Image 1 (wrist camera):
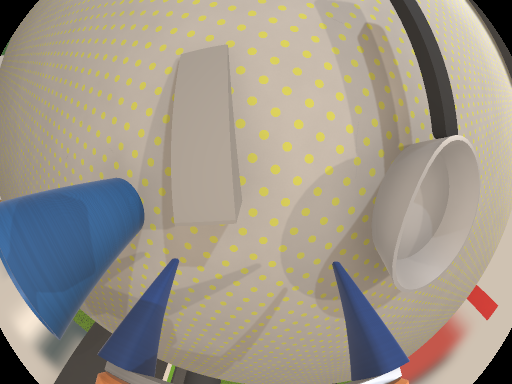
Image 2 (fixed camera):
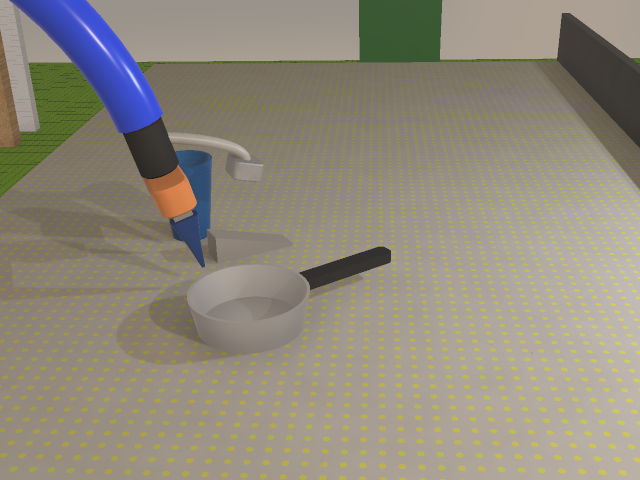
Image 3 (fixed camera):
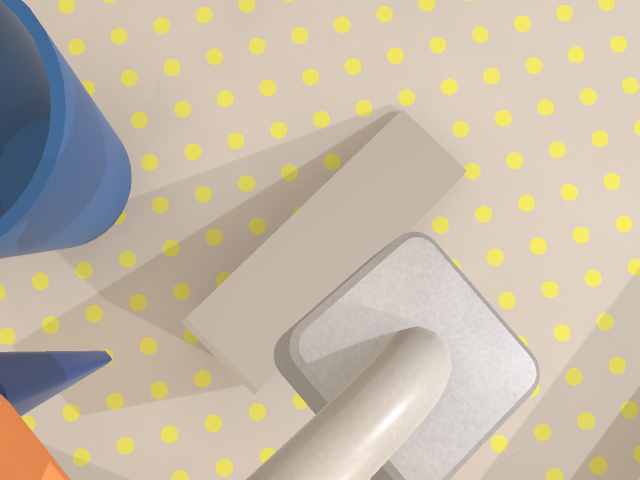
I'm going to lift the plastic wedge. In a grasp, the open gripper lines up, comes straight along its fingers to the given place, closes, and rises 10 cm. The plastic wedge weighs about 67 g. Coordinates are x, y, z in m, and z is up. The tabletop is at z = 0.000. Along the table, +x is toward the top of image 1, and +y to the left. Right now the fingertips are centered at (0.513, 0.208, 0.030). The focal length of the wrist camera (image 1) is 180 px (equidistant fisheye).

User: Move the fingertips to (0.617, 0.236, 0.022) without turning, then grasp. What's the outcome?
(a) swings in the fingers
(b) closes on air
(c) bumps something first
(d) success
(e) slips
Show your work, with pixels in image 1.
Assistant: Open fingertips: (131, 96) and (293, 83)
Their height above the table: 0.022 m
Way in: clear.
Between the pads: nothing. They close 0.007 m short of it.
Answer: b
